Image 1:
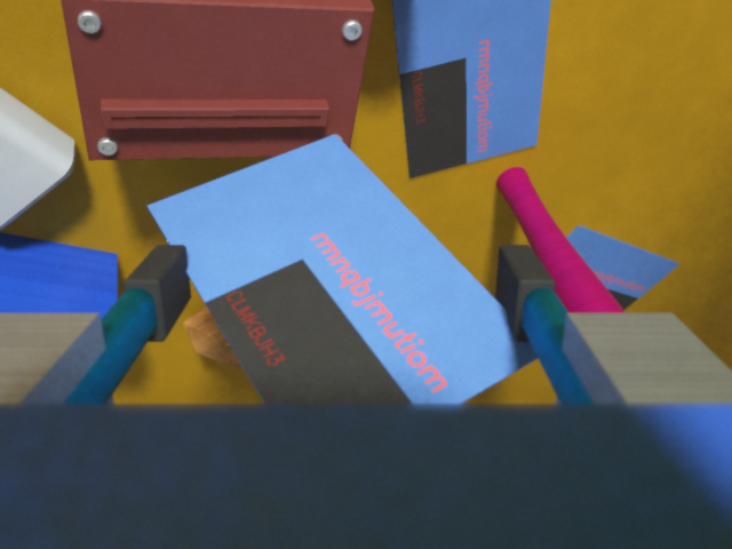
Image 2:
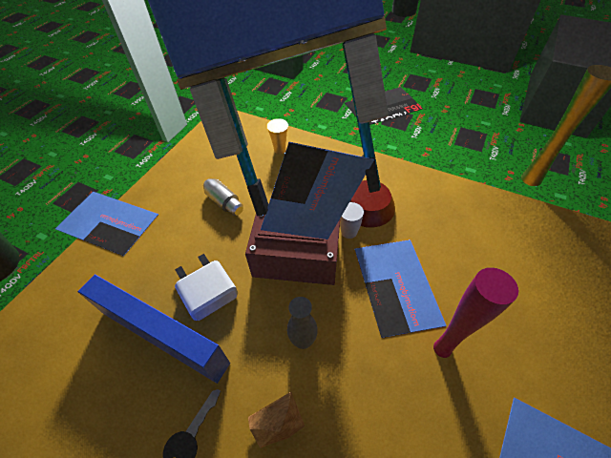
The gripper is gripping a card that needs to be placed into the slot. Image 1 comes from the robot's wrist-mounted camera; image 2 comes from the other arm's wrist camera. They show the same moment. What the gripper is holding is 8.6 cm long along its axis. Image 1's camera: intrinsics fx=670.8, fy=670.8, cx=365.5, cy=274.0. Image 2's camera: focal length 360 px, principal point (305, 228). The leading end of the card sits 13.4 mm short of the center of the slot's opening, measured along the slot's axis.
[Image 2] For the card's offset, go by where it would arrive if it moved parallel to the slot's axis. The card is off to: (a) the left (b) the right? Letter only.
b

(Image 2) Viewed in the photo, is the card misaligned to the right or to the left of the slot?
Right

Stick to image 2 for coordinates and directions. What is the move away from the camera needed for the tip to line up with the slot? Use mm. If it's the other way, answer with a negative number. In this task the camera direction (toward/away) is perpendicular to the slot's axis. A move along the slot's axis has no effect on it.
7

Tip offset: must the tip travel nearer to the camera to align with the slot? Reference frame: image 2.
No

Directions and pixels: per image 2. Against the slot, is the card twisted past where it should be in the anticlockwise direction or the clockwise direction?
anticlockwise

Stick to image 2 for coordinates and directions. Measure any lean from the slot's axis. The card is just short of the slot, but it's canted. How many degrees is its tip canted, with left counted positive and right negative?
+18°
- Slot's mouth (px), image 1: (220, 118)
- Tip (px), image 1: (246, 168)
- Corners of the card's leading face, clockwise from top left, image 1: (152, 203), (330, 135), (330, 138), (153, 205)
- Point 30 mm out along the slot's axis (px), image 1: (233, 193)
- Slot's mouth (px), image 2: (290, 237)
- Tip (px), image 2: (294, 234)
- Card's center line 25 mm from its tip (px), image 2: (304, 214)
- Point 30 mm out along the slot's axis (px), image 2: (288, 214)
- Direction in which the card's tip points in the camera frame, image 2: [-0.28, 0.59, 0.75]
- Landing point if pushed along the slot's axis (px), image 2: (295, 244)
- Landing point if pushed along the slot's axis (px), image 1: (239, 137)

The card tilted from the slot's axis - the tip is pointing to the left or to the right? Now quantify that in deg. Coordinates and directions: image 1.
18° left

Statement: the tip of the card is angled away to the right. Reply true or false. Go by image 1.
false
